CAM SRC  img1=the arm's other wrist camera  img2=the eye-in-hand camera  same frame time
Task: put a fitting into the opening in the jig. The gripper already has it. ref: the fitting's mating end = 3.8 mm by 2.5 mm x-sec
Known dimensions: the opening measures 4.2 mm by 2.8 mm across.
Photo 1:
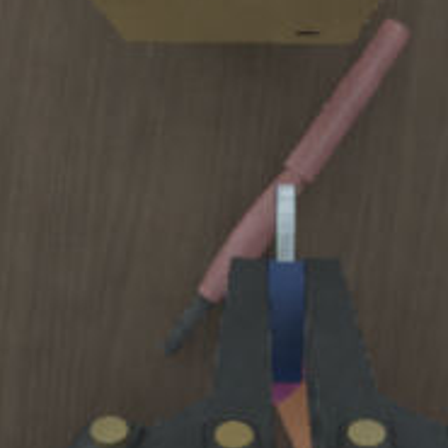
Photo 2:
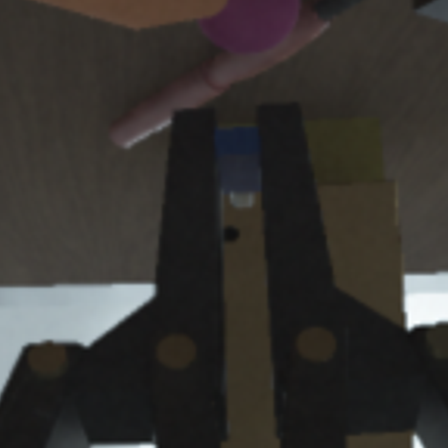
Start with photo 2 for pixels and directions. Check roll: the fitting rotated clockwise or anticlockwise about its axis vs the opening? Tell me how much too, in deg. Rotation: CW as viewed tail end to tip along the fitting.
Unclear from this view: probably between 27.0° clockwise and 11.0° anticlockwise. I'd look again from closer, or from another side.

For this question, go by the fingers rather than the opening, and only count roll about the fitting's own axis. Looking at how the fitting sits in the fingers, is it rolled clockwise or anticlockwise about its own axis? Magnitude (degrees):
Can't tell exactly from this view: probably between 8.0° clockwise and 30.0° anticlockwise. I'd look again from closer, or from another side.
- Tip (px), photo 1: [286, 185]
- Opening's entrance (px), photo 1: [307, 33]
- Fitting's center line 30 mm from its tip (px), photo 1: [284, 360]
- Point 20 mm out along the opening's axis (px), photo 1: [307, 149]
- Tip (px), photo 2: [242, 200]
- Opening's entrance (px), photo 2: [227, 234]
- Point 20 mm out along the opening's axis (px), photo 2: [223, 210]
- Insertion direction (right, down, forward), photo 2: [0.05, 0.21, 0.98]
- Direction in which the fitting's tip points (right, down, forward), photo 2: [0.05, 0.21, 0.98]
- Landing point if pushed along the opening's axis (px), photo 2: [245, 233]
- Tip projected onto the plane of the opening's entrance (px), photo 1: [287, 33]
